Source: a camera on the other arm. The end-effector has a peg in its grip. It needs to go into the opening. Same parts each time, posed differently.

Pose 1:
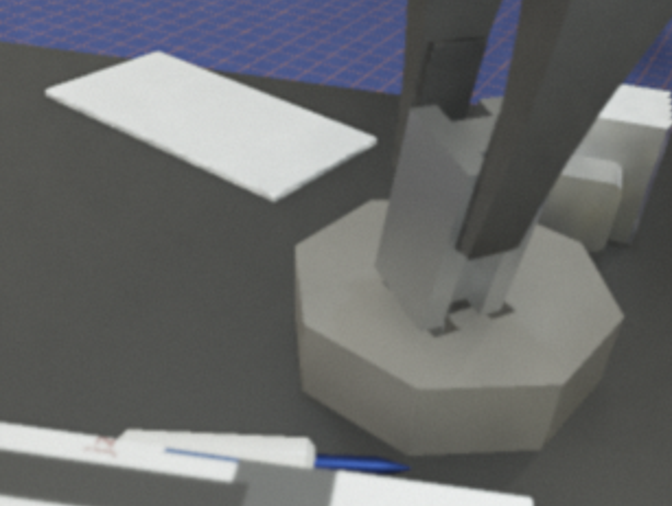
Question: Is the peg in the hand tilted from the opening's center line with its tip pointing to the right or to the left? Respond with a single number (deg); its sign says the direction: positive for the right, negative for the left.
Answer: -7
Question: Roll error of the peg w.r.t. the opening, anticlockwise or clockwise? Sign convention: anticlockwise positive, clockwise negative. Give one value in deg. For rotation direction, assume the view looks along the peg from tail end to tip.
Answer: -2
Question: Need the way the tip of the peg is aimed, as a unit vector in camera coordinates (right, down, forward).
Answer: [-0.17, 0.63, 0.76]

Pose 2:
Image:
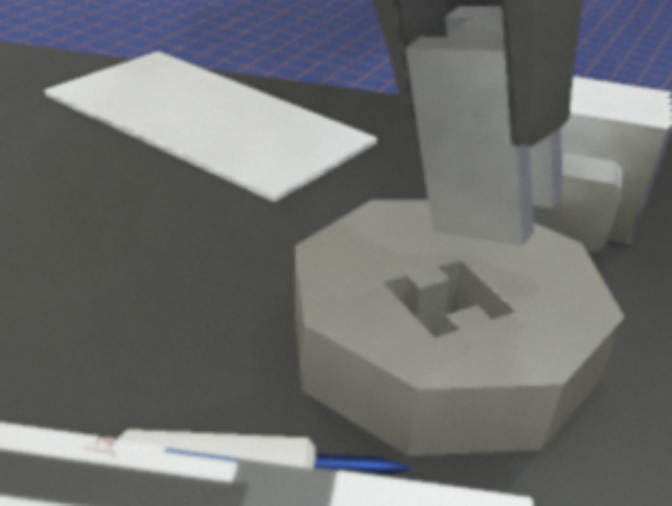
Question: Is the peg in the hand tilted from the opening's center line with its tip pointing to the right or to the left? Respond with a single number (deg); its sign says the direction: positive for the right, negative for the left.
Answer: 15
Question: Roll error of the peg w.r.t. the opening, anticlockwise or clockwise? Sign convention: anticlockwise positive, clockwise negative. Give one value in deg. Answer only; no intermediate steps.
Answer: 28
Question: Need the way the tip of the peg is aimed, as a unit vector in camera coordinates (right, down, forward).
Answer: [0.18, 0.73, 0.65]

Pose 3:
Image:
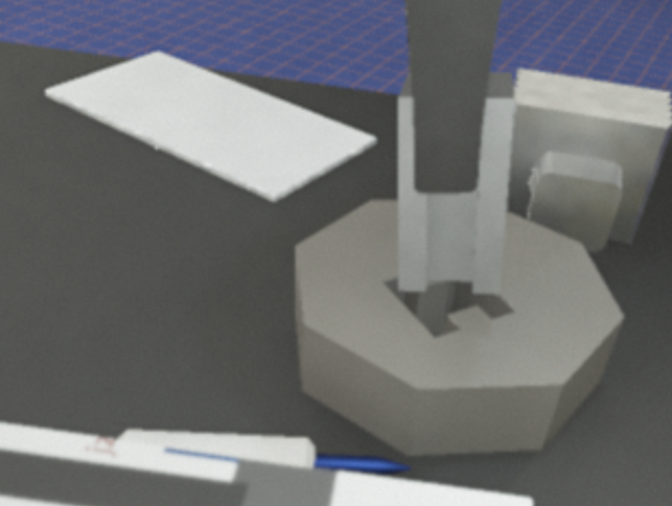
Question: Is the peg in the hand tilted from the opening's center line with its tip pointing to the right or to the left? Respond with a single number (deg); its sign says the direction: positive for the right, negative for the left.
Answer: 7
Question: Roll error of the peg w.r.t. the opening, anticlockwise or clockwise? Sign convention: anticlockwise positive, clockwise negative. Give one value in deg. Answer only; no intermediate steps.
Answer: -37
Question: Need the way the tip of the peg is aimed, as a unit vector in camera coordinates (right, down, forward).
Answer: [0.02, 0.83, 0.55]

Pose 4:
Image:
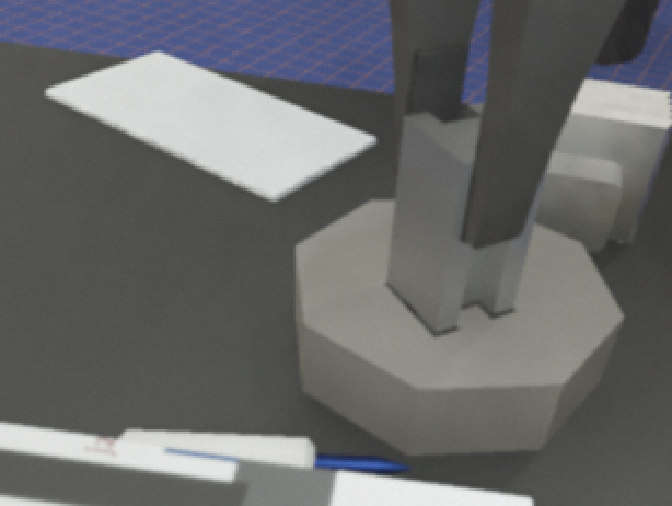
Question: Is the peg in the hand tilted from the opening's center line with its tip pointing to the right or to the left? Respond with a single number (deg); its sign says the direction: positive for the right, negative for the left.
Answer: 0
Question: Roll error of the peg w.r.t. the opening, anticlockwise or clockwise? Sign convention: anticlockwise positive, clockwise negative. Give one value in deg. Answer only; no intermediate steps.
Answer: 0
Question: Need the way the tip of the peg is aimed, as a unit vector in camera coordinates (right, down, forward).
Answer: [-0.07, 0.73, 0.68]

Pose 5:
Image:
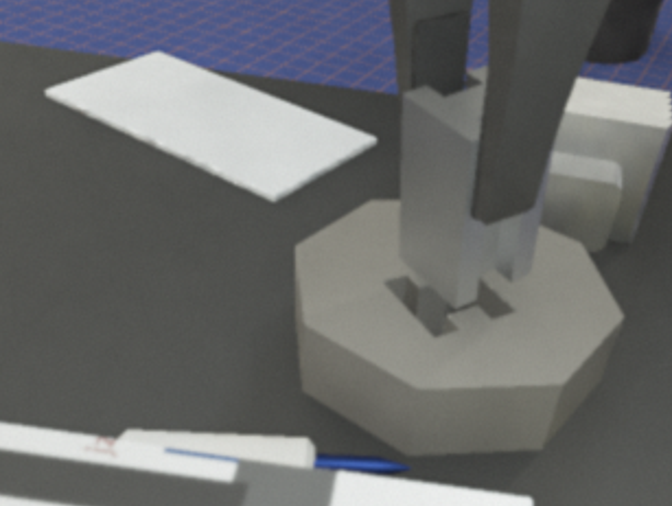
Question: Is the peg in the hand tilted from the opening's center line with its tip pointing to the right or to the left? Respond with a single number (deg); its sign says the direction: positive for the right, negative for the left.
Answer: 4
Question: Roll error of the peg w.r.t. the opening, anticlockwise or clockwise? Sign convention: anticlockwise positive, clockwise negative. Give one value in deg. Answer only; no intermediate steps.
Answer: 4
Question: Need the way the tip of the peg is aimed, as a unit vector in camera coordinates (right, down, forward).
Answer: [0.01, 0.68, 0.74]

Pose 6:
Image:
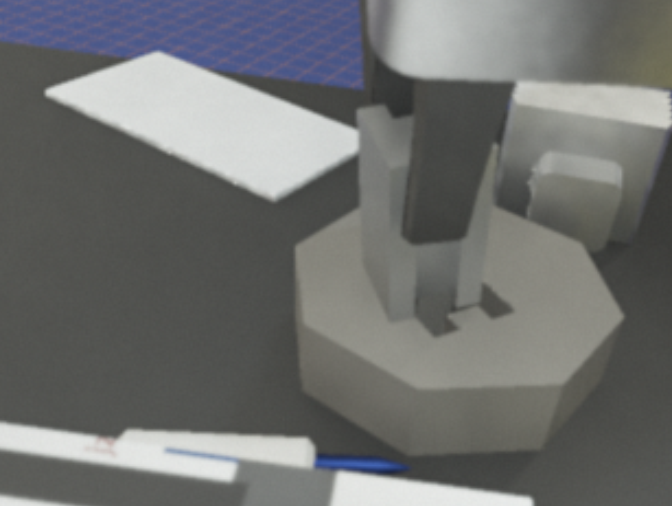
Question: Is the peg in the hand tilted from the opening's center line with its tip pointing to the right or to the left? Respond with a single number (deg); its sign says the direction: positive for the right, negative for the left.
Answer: 4
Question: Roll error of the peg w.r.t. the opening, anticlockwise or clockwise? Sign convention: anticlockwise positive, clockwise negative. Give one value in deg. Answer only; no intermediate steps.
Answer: -13
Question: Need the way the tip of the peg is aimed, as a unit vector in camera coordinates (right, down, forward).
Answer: [0.02, 0.65, 0.76]

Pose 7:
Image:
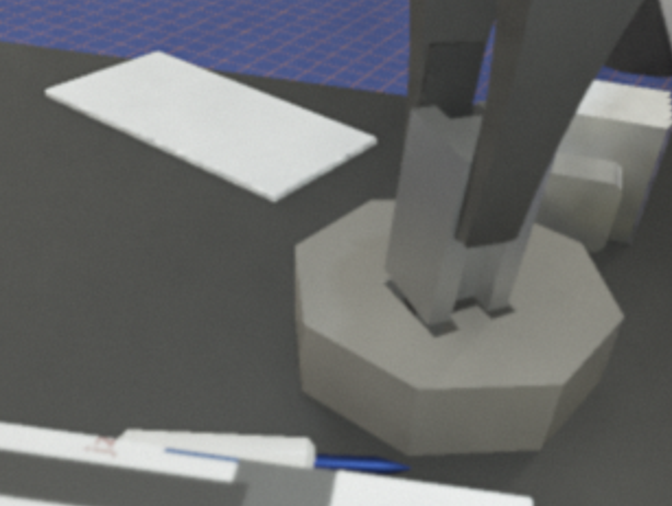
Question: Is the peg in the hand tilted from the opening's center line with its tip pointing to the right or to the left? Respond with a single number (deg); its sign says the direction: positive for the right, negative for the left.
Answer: -3
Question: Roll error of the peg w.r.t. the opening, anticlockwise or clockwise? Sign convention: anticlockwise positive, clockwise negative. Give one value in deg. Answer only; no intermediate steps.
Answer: -3
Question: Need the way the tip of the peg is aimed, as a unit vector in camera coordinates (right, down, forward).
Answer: [-0.12, 0.70, 0.70]

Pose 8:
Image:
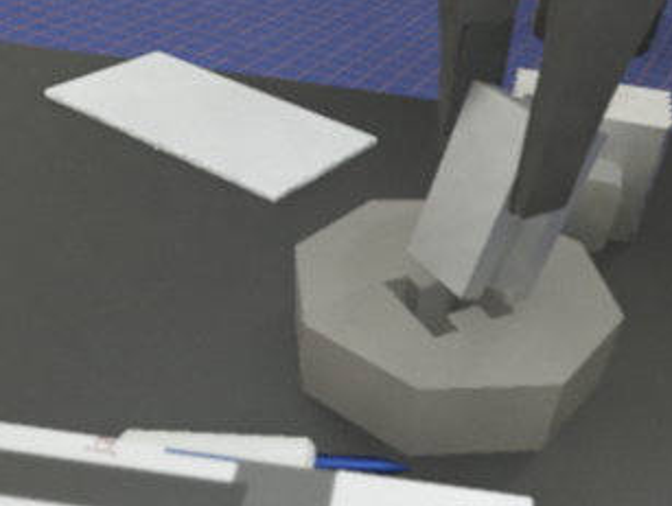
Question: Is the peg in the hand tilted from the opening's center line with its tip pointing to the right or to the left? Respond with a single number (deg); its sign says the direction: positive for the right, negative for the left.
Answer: -12
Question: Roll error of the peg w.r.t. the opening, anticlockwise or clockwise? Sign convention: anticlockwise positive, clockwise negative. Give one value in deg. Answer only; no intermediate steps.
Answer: 1
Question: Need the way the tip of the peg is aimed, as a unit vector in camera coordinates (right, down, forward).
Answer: [-0.32, 0.81, 0.49]
